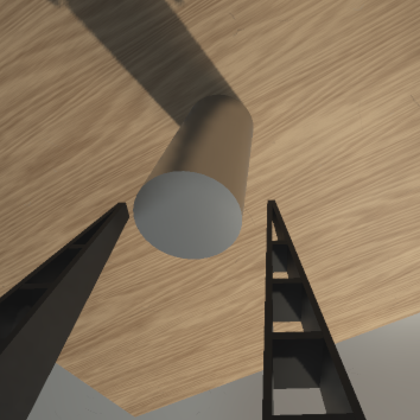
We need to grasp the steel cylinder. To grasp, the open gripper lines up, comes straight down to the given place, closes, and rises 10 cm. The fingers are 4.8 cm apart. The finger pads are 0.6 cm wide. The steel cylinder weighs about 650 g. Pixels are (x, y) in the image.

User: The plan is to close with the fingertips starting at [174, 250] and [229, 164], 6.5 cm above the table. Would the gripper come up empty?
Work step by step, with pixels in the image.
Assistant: Way in: a finger hits the steel cylinder at [221, 182].
Answer: Yes
